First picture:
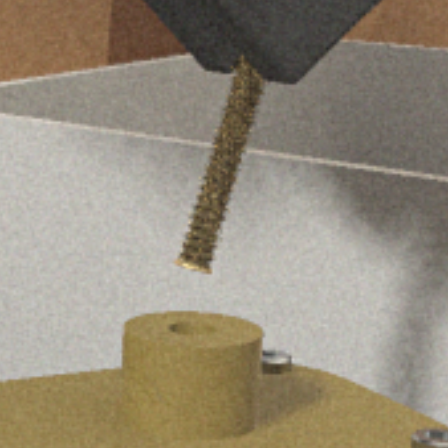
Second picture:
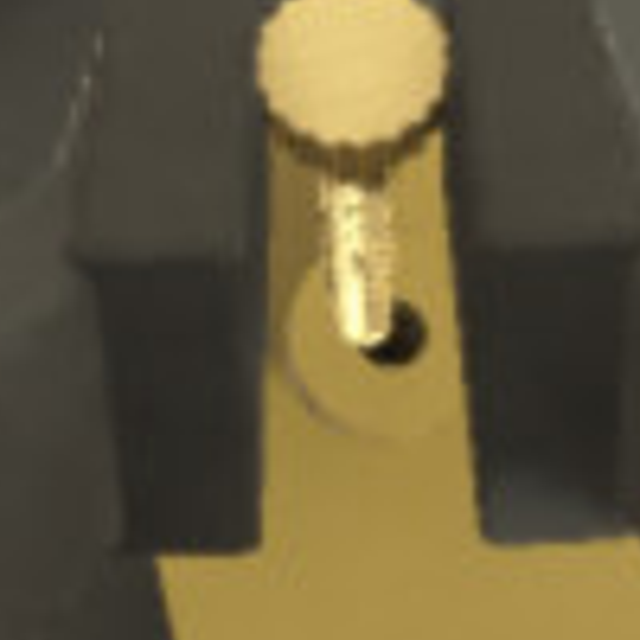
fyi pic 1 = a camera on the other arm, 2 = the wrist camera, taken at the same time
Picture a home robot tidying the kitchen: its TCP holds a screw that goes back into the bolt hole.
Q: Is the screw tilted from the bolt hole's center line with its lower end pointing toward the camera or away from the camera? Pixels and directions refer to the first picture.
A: toward
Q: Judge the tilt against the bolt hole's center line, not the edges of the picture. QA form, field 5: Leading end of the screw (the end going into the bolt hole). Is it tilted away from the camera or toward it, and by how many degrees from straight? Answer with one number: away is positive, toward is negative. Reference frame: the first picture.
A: -10°
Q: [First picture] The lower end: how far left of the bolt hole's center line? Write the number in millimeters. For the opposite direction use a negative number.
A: +0.3
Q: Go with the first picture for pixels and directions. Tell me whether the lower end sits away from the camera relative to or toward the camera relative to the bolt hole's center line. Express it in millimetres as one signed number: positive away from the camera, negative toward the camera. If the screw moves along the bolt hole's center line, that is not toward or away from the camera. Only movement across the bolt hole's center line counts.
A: +2.4
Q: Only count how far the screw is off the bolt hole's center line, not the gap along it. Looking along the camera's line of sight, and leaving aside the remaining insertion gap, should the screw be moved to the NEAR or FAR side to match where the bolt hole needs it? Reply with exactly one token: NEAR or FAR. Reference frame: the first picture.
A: NEAR
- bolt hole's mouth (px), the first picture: (192, 328)
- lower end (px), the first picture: (192, 268)
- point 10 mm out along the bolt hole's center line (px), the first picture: (197, 226)
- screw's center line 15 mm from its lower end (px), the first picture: (238, 117)
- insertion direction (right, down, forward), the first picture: [-0.01, 0.96, 0.28]
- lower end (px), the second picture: (360, 316)
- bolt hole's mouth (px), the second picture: (391, 333)
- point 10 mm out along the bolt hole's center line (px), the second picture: (405, 314)
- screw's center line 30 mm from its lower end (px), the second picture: (352, 82)
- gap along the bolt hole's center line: 5.3 mm
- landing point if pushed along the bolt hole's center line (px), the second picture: (354, 326)
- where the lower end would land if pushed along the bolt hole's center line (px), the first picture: (189, 322)
